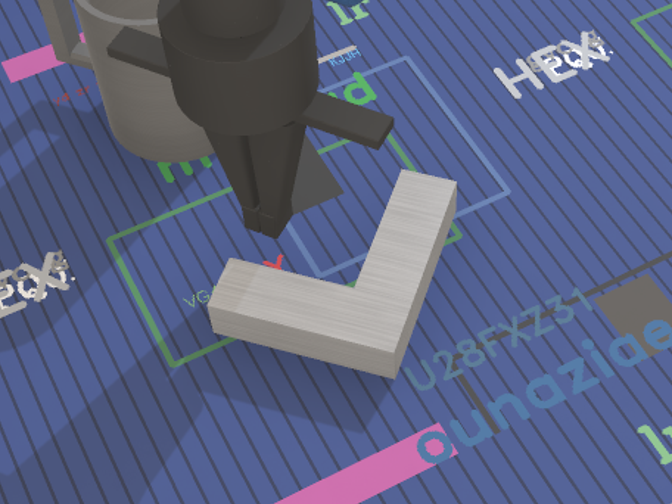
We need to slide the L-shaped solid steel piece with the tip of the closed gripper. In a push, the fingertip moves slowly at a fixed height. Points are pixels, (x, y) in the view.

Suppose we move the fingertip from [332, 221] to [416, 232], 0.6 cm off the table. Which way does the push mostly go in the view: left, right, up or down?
right

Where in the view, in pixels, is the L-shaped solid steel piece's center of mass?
[355, 285]

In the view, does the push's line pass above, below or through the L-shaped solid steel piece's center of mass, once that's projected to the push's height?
Above it

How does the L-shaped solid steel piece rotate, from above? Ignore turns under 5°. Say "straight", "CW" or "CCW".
CW
